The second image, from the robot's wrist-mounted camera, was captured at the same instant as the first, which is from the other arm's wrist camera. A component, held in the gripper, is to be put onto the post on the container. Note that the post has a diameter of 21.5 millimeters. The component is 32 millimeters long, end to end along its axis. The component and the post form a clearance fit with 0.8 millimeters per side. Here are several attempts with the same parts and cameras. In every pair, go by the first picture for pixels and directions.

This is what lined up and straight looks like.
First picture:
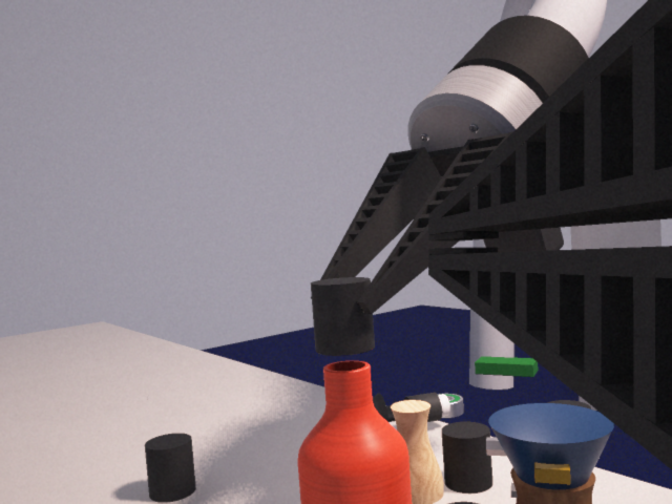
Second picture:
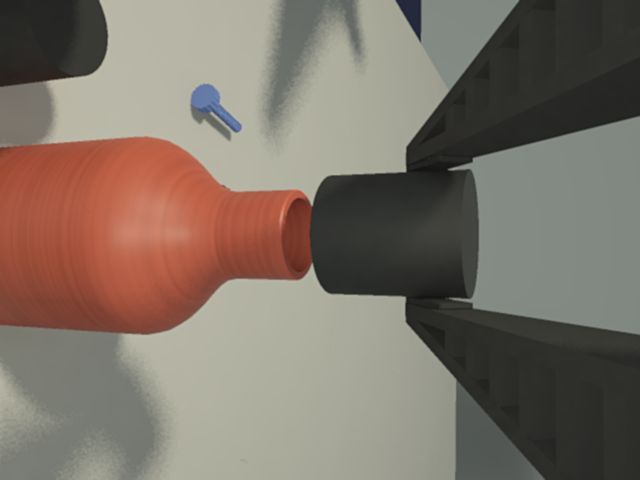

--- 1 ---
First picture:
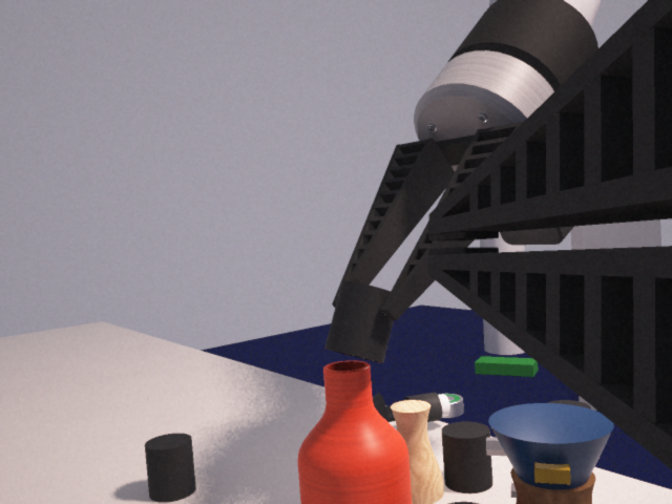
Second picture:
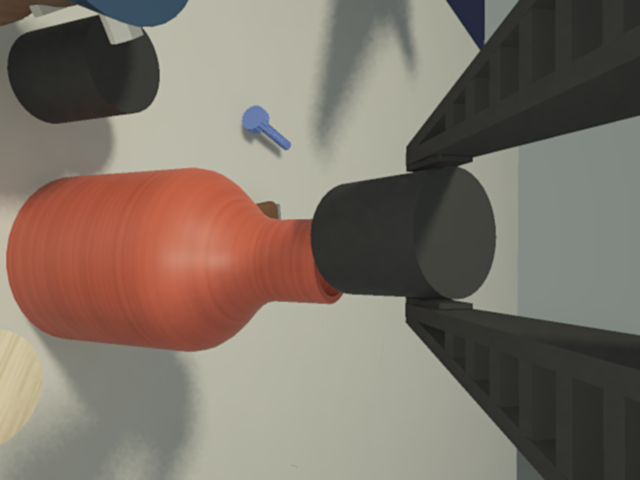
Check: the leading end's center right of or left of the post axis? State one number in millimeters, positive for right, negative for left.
3.7

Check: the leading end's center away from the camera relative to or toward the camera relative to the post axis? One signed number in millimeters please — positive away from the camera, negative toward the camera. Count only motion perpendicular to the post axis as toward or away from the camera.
-4.2
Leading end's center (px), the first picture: (353, 356)
